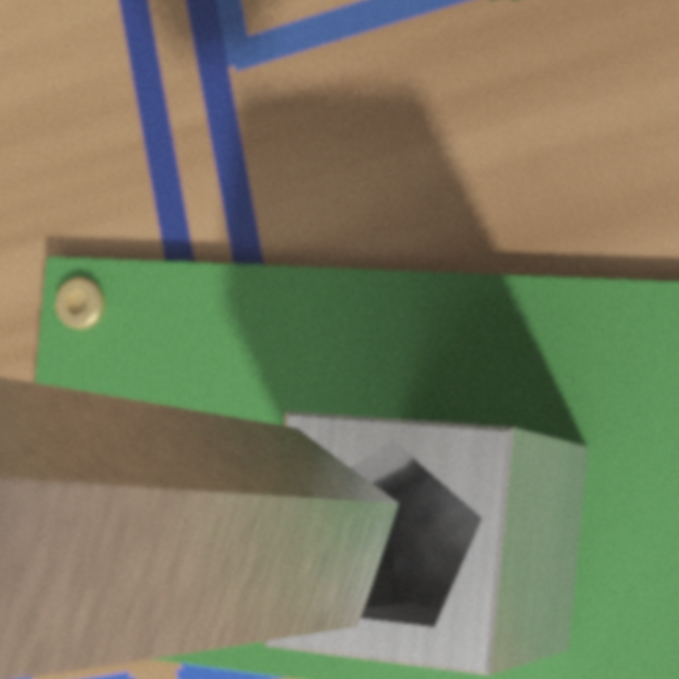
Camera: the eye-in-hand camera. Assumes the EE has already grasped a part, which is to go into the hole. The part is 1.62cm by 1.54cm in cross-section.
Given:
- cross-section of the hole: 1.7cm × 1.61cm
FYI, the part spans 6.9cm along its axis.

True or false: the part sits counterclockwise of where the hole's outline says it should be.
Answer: True.

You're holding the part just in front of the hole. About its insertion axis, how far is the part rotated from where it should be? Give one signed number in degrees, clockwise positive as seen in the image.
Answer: -4.8°

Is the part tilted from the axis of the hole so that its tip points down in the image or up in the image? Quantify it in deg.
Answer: 0.0°

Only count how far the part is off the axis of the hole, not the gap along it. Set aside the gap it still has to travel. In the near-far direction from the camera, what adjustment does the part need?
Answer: Move it nearer the camera.

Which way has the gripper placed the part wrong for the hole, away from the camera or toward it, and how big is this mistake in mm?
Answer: Away from the camera, 1 mm.
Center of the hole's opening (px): [384, 540]
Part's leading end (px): [296, 536]
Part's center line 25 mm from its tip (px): [180, 536]
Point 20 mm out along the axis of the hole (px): [317, 540]
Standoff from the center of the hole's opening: 22 mm
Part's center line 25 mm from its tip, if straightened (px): [180, 536]
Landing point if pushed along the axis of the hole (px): [373, 536]
